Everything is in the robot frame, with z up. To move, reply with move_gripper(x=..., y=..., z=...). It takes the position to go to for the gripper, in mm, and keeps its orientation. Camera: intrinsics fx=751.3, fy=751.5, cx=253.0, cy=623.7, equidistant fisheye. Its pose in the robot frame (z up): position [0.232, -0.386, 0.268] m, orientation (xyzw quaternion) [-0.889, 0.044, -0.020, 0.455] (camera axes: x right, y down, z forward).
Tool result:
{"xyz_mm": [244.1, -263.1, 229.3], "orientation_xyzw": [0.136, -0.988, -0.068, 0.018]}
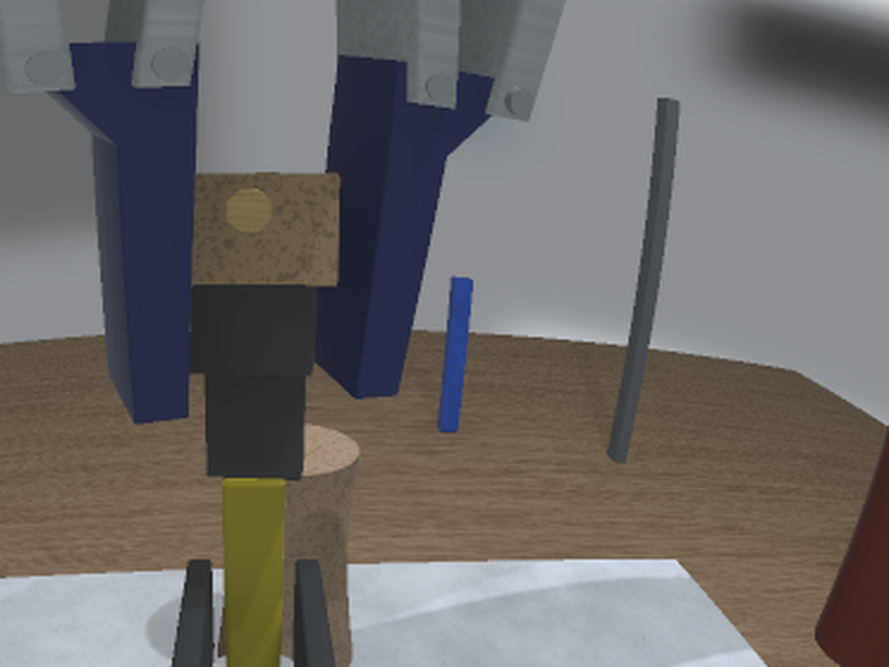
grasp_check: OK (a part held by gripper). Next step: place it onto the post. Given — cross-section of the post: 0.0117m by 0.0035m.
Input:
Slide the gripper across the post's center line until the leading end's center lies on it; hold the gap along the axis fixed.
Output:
move_gripper(x=244.2, y=-257.5, z=229.1)

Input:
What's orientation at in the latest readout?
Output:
[0.136, -0.988, -0.068, 0.018]
